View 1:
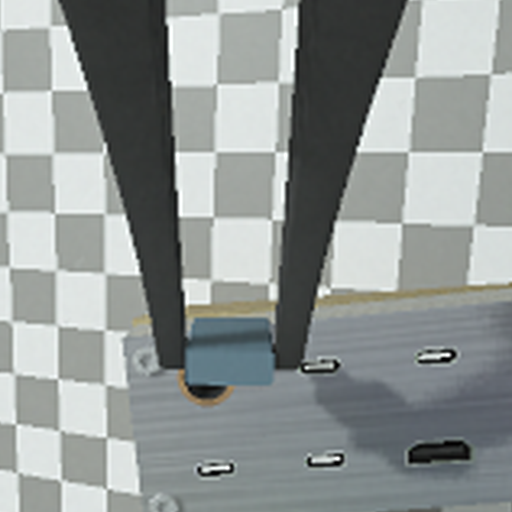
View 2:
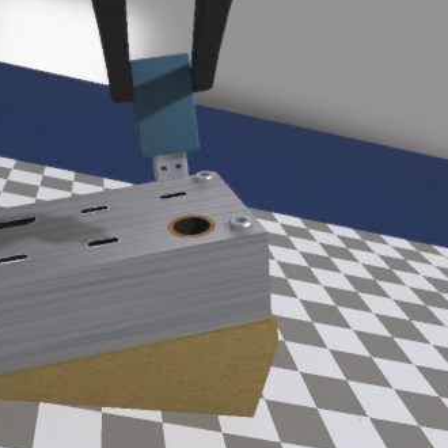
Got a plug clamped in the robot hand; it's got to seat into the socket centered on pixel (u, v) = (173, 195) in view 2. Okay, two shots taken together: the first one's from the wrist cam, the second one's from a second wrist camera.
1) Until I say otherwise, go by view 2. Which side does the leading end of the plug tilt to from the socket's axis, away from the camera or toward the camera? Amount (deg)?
toward, 8°

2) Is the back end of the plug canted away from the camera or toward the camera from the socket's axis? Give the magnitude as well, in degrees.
away, 8°

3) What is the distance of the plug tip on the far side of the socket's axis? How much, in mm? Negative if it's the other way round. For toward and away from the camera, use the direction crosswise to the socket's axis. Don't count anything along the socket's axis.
-37

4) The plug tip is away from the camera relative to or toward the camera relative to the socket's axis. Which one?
toward
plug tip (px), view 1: [231, 322]
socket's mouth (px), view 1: [215, 469]
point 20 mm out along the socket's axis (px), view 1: [212, 496]
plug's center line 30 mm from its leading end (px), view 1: [229, 368]
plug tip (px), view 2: [172, 179]
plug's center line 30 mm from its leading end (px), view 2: [157, 58]
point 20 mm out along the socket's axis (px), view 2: [167, 136]
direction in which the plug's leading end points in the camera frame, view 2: [0.13, 0.97, 0.18]
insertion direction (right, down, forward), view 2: [0.12, 0.94, 0.32]
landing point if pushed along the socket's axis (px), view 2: [179, 255]
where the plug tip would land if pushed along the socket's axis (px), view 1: [232, 312]
